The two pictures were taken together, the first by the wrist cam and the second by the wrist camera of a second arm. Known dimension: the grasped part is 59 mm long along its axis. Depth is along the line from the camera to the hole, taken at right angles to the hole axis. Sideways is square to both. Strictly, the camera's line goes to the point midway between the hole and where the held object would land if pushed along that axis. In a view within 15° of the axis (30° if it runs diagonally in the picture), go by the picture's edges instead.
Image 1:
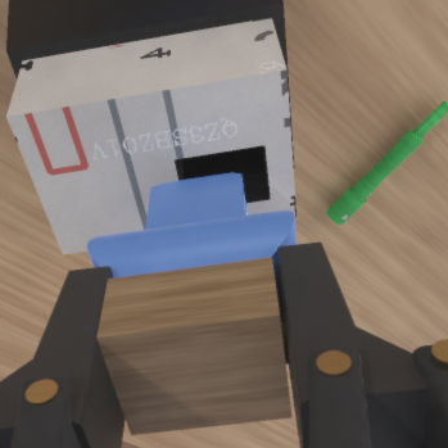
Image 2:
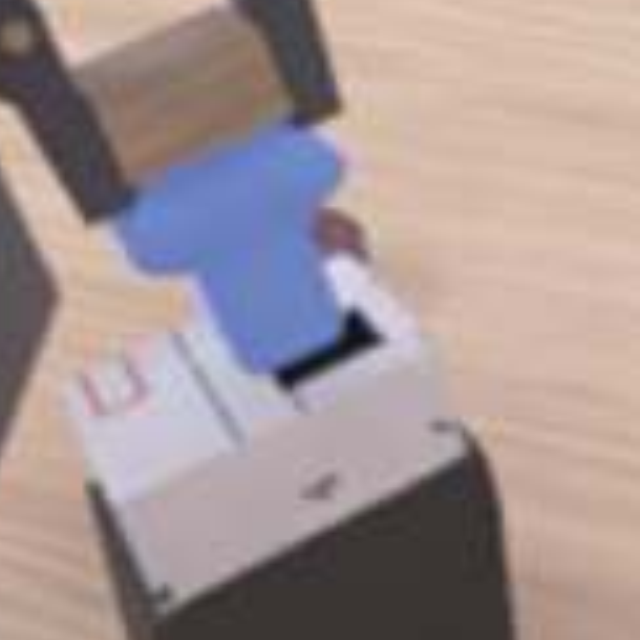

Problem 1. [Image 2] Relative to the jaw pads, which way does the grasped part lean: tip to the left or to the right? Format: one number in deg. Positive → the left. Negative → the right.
0
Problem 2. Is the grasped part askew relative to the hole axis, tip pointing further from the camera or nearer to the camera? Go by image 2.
Nearer
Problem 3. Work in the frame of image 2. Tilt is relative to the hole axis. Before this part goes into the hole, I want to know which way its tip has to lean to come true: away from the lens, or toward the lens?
Away from the lens
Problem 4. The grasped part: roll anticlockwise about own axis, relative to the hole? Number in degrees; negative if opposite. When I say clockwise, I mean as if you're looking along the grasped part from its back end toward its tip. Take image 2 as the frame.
0
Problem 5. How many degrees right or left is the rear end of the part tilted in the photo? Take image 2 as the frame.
3° left.
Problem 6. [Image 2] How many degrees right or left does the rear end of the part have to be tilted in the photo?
3° right.
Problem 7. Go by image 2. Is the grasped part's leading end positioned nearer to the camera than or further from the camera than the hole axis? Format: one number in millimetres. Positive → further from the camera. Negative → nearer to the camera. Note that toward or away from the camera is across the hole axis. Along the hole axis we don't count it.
-2.3
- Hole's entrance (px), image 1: (223, 180)
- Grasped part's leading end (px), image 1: (201, 200)
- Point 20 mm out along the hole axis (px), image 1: (230, 234)
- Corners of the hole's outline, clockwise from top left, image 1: (174, 159), (265, 145), (270, 199), (185, 212)
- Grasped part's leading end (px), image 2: (287, 344)
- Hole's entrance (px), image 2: (320, 347)
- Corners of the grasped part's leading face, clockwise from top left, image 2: (236, 353), (316, 312), (338, 336), (255, 378)
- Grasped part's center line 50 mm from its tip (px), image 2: (181, 100)
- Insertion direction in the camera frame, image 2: [0.17, 0.83, 0.53]
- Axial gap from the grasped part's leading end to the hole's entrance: 4.6 mm
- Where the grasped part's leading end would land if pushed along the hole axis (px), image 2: (294, 364)
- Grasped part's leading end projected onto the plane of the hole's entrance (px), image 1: (200, 188)
